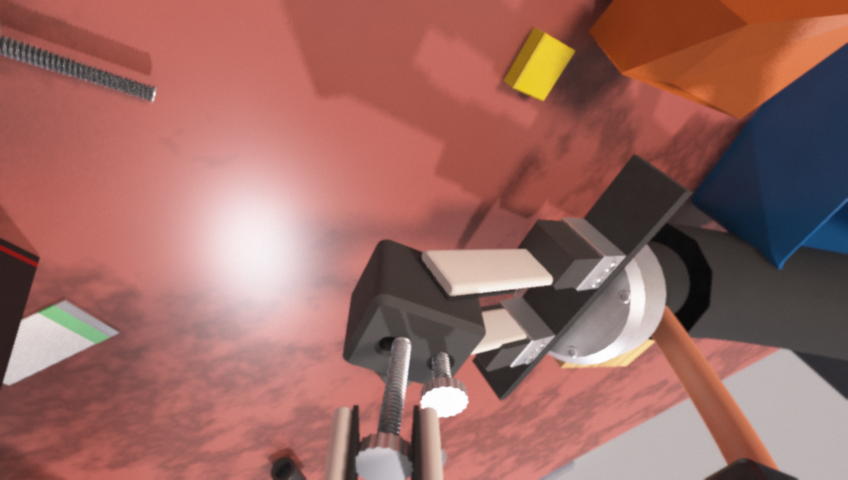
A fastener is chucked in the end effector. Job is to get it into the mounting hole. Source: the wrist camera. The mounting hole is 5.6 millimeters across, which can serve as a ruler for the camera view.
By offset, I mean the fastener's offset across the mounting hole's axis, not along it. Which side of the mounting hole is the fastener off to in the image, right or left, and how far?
Right, 3.5 mm
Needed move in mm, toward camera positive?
-1.8 mm
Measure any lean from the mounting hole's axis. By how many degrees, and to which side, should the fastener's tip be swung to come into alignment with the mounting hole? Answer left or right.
6 degrees, left
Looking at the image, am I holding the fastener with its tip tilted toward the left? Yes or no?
No
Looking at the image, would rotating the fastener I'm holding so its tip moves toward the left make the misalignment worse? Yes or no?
No
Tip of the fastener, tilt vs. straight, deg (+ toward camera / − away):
-5°
